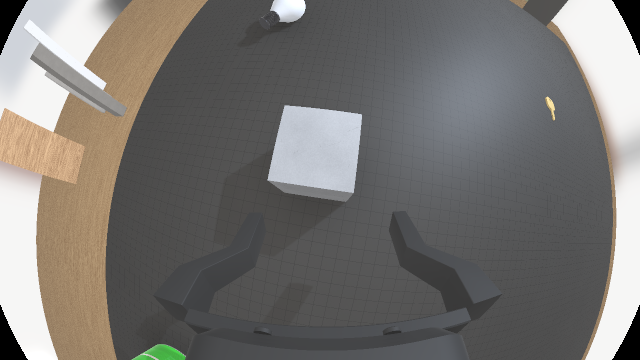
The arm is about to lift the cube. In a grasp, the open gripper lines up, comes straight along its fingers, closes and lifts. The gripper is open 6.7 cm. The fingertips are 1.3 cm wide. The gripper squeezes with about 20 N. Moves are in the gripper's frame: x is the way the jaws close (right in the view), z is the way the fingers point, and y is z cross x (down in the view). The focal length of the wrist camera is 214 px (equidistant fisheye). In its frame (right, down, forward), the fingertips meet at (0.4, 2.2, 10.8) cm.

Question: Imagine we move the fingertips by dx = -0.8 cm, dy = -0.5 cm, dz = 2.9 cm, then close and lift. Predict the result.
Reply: It's held firmly, and lifts cleanly.

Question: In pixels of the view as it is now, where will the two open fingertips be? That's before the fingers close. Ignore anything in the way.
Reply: (261, 186) and (367, 185)
